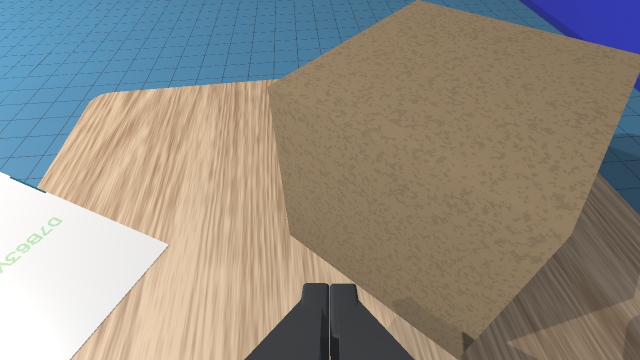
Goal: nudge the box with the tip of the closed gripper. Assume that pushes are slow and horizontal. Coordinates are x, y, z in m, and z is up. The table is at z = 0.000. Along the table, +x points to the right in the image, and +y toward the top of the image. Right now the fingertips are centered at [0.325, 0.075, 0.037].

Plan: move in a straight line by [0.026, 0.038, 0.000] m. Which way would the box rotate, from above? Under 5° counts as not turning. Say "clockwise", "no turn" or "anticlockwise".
no turn

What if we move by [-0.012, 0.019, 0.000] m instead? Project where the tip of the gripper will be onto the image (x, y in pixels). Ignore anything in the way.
[292, 253]

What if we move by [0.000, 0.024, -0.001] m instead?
[328, 242]
